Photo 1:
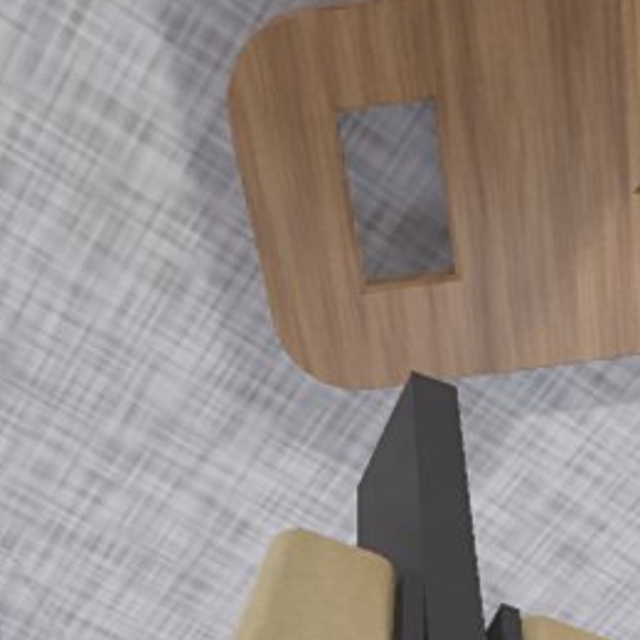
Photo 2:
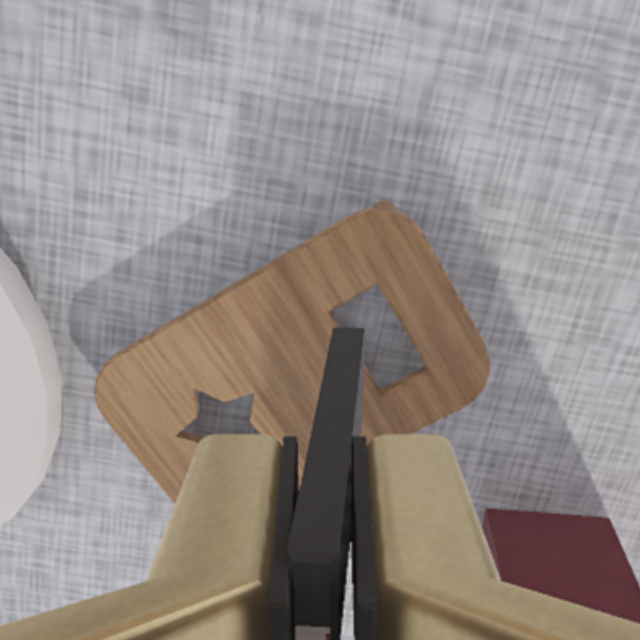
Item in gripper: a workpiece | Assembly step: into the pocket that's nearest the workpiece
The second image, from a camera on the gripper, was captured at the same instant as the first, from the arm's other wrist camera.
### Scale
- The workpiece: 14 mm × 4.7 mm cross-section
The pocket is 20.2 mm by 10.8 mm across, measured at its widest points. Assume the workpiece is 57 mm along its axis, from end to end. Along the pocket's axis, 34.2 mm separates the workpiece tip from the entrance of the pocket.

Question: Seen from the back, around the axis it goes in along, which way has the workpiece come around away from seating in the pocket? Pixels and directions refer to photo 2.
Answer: Clockwise

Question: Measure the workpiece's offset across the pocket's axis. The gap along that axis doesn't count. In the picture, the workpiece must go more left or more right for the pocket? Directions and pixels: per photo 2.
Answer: More right

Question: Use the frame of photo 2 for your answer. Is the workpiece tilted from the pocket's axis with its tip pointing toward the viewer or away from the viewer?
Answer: away

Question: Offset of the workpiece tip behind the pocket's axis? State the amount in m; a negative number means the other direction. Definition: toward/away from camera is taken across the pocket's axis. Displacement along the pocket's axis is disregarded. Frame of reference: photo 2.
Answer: -0.011

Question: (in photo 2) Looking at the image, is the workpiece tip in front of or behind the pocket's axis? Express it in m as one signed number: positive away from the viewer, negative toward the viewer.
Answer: -0.011

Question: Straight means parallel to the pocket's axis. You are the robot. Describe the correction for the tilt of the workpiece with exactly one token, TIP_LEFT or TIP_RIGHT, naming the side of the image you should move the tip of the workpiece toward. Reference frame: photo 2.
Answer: TIP_LEFT

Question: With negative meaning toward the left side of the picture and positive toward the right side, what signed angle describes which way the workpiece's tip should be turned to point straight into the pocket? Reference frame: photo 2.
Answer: -3°
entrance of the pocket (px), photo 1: [397, 198]
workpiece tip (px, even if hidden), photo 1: [405, 434]
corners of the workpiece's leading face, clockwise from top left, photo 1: [415, 375], [446, 386], [396, 490], [366, 480]
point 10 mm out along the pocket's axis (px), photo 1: [395, 228]
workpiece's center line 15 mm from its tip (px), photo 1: [409, 522]
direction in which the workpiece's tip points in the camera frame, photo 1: [-0.04, -0.61, 0.79]
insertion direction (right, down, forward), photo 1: [-0.01, -0.56, 0.83]
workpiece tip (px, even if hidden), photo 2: [348, 369]
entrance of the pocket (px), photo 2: [379, 342]
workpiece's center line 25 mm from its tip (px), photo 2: [336, 450]
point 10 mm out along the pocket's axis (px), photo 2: [380, 365]
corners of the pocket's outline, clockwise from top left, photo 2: [327, 313], [377, 285], [429, 371], [380, 396]
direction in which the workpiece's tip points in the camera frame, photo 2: [0.08, -0.47, 0.88]
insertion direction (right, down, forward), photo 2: [0.02, -0.50, 0.87]
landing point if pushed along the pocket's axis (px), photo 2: [349, 289]
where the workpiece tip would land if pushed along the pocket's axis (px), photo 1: [409, 299]

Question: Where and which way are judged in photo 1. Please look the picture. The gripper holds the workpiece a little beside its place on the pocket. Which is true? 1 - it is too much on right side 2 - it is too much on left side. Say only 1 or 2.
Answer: 1

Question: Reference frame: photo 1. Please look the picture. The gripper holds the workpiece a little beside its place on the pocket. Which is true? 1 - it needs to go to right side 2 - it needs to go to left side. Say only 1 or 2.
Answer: 2

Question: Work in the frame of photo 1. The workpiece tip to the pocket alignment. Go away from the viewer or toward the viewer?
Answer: toward
